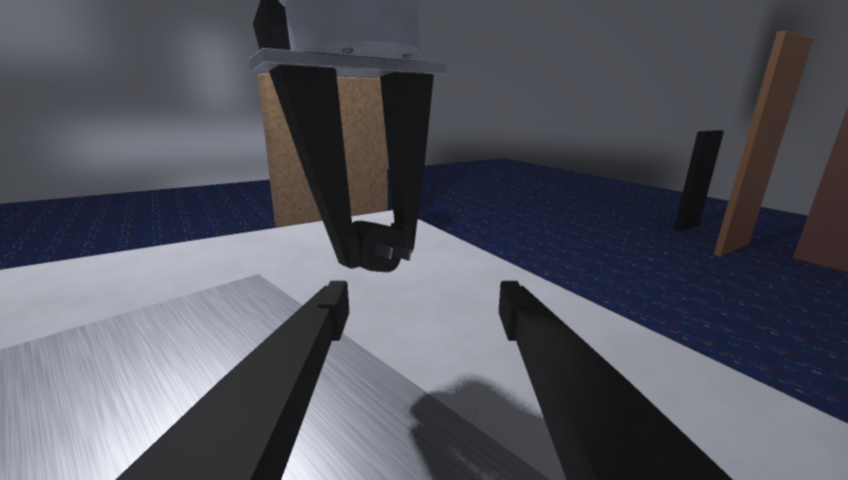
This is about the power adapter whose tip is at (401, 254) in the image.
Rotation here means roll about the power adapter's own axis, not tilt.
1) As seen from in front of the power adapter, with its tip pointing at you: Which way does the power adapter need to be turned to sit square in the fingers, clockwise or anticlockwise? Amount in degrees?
anticlockwise, 18°
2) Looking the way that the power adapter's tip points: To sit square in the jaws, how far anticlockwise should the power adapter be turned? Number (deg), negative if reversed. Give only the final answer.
-18
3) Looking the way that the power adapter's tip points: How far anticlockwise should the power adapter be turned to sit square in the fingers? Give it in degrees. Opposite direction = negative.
-18
